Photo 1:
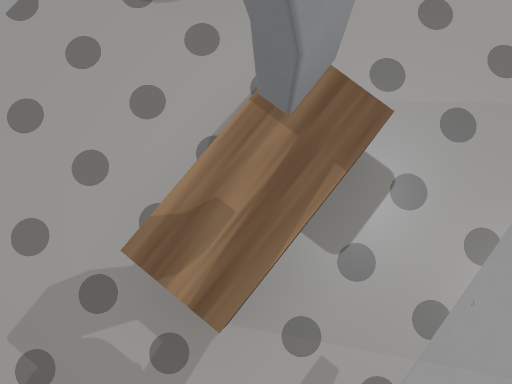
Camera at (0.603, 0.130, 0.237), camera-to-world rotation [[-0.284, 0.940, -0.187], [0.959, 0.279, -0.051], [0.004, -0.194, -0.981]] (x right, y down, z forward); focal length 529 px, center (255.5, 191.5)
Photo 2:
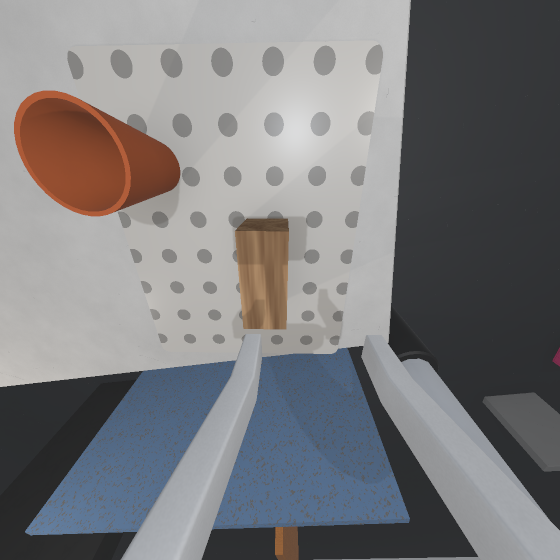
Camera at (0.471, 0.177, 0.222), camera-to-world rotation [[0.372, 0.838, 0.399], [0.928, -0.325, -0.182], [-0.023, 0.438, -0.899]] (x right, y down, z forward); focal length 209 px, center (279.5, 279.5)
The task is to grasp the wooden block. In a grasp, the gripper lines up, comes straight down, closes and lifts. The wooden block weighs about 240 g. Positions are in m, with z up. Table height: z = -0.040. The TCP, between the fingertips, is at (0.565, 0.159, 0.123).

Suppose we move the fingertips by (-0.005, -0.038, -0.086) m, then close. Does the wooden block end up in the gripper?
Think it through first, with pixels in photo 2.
Open fingertips: (234, 291) and (296, 291)
Their height above the table: 0.077 m
Way in: clear.
Between the pads: nothing. They close 0.009 m short of it.
Answer: No.

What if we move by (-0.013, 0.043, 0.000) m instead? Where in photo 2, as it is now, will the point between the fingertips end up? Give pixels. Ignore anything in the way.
(379, 309)

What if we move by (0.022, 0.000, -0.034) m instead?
(315, 335)

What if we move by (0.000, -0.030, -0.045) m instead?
(272, 316)

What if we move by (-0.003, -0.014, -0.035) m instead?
(288, 316)

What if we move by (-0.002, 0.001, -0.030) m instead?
(308, 315)

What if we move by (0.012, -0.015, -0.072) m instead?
(293, 305)

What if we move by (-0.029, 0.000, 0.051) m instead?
(303, 391)

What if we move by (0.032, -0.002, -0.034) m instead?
(317, 344)
